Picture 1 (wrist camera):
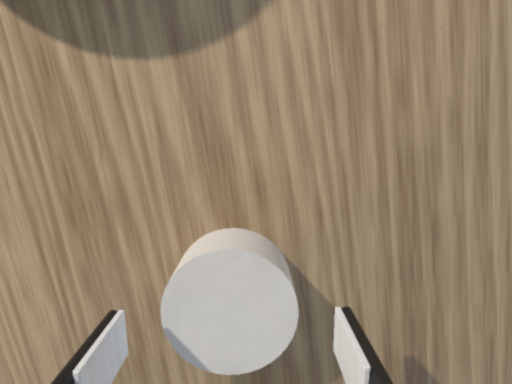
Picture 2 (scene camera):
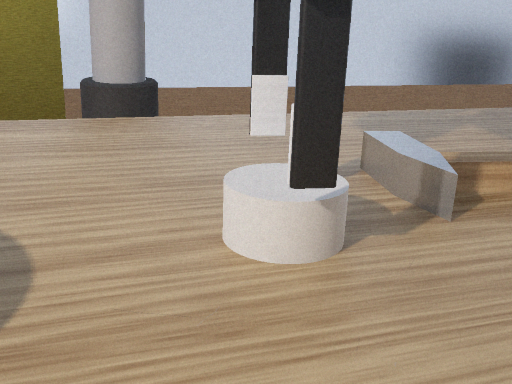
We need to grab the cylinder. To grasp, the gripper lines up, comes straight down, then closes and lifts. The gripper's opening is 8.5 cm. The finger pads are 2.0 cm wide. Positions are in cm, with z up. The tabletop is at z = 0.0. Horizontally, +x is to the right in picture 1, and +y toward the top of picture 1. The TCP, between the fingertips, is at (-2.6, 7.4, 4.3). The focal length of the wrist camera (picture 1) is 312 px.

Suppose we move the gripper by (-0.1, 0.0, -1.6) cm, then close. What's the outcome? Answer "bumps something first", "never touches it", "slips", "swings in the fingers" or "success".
success

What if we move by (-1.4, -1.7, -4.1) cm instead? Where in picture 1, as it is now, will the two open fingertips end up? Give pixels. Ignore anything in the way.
(132, 313) and (287, 310)

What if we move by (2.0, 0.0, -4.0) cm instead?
(193, 285) and (352, 282)

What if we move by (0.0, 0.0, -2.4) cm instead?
(146, 300) and (321, 297)

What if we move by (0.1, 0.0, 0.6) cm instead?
(124, 340) and (341, 337)
